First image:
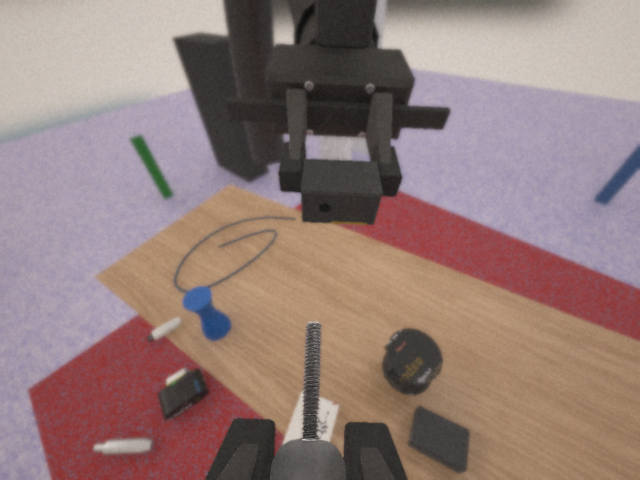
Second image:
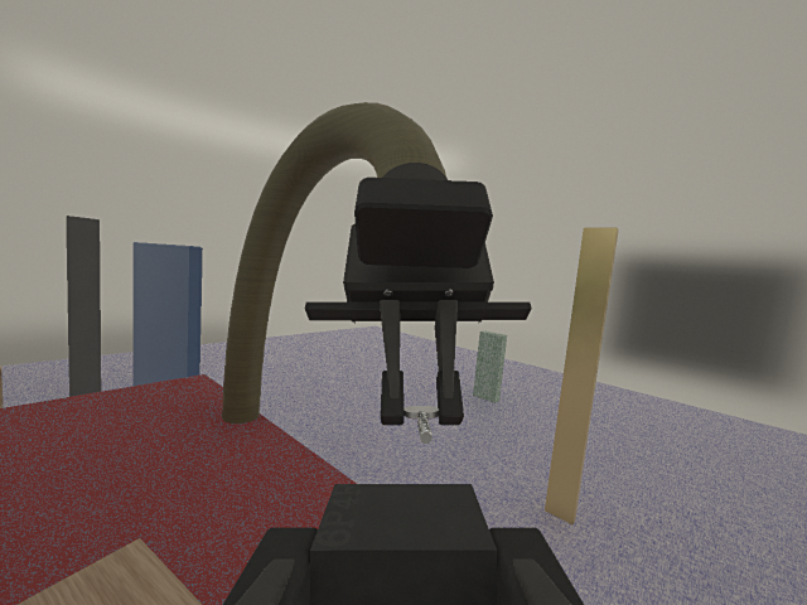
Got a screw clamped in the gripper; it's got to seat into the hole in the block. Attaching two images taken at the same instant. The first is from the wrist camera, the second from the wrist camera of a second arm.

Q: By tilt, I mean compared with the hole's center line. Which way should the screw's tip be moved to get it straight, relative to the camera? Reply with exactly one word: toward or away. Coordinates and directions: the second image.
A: away
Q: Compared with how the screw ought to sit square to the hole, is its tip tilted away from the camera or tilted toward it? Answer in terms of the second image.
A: Toward it
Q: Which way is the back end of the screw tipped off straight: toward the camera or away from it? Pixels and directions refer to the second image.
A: The back end is tipped away from the camera.
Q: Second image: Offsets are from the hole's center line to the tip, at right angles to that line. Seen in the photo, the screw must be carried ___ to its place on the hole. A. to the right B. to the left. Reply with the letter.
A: B
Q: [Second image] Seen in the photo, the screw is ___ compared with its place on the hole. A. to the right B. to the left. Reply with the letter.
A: A
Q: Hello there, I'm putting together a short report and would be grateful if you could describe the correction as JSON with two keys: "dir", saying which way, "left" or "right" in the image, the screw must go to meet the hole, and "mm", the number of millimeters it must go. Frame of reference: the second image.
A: {"dir": "left", "mm": 2.5}
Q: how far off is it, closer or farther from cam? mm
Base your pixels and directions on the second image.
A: farther, 0.7 mm
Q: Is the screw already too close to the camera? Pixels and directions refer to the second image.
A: No
